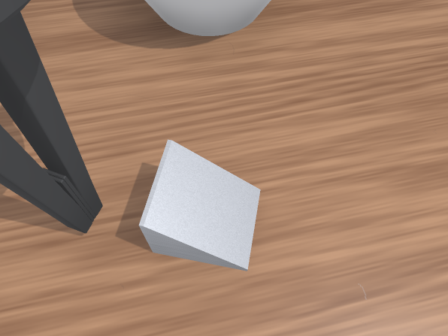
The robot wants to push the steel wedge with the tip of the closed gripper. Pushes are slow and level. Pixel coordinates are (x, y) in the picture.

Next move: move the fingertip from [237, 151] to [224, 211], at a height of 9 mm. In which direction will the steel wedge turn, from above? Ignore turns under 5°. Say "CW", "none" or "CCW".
CW
